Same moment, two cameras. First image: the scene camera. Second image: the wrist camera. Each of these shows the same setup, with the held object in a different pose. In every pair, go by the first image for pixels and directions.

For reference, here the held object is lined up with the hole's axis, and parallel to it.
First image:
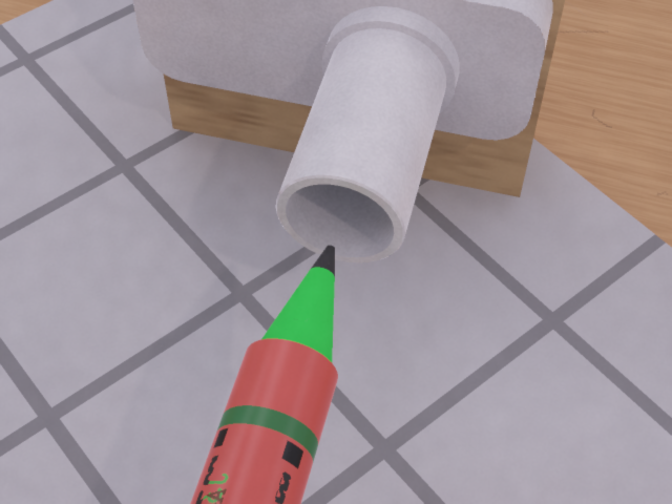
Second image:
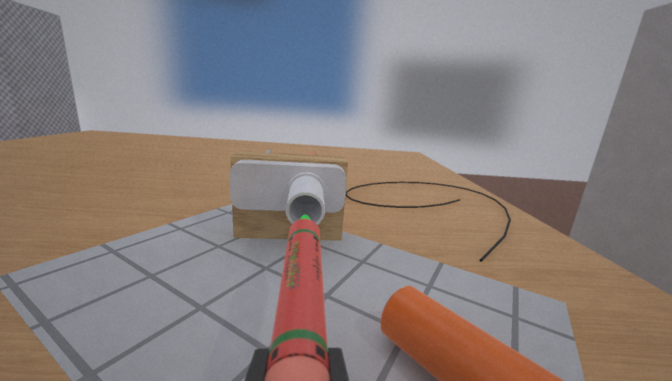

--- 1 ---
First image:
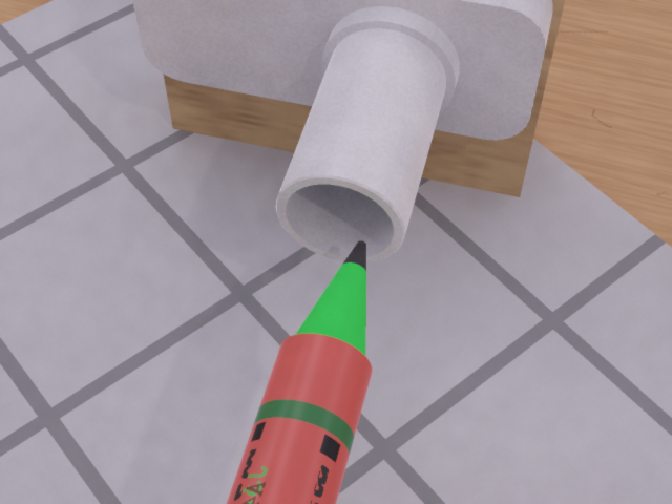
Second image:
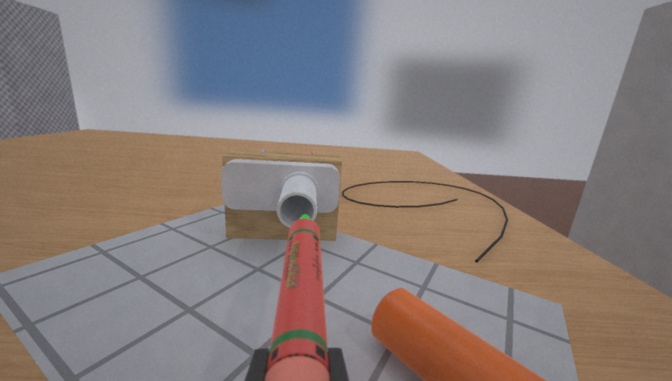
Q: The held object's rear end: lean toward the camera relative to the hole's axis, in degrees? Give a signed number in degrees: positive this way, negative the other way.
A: 0.0
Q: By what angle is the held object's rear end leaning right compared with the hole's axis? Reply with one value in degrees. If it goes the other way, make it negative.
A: 0.0
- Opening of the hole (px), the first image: (339, 222)
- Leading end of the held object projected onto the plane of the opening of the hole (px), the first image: (366, 228)
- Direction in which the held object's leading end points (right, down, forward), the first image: [0.25, -0.77, 0.59]
